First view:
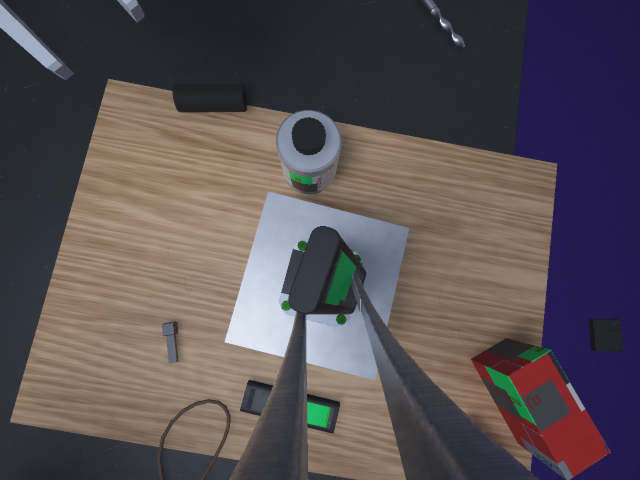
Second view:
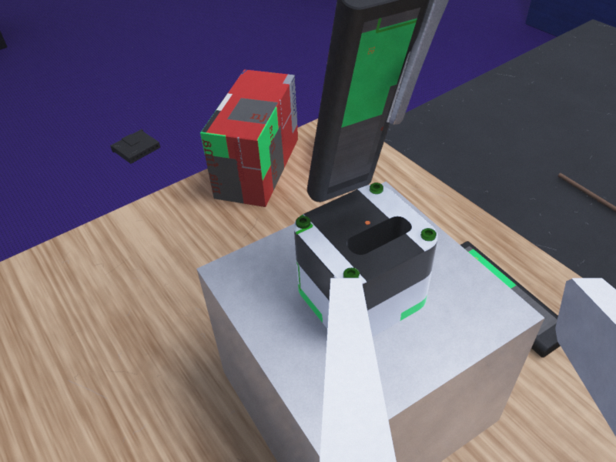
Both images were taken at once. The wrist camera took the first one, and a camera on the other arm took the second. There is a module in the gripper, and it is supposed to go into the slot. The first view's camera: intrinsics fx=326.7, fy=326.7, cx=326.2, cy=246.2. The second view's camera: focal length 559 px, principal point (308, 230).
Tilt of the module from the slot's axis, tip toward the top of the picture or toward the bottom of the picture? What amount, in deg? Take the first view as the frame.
Down, 5 degrees

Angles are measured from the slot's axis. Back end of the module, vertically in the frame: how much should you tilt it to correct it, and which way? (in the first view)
5°, down
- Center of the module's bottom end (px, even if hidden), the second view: (339, 184)

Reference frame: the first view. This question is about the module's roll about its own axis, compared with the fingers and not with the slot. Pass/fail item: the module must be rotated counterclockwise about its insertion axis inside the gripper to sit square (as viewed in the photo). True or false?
True

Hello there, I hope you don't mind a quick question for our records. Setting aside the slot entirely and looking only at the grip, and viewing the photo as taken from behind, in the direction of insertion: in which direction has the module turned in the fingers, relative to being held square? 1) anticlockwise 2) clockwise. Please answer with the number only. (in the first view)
2
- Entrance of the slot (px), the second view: (379, 234)
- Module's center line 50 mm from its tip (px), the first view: (337, 281)
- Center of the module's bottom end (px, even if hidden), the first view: (352, 289)
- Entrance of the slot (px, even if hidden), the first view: (311, 285)

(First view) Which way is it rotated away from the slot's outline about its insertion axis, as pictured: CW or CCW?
CW

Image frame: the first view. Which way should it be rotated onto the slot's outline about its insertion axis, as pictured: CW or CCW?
CCW
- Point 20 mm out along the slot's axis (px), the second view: (382, 198)
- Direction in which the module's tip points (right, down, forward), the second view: [-0.10, 0.52, 0.85]
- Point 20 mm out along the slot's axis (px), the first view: (311, 284)
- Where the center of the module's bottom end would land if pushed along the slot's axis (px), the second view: (339, 204)

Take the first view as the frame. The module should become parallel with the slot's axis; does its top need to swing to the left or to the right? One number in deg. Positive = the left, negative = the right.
-15

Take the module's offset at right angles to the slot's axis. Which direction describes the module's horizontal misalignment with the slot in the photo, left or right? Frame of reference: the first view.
Right
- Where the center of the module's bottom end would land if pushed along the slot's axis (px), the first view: (350, 289)
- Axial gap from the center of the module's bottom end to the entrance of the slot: 11 mm

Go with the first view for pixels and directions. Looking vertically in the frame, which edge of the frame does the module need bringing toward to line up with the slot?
The top edge

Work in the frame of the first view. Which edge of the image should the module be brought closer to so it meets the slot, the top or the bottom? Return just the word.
top
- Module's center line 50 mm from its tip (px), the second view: (360, 99)
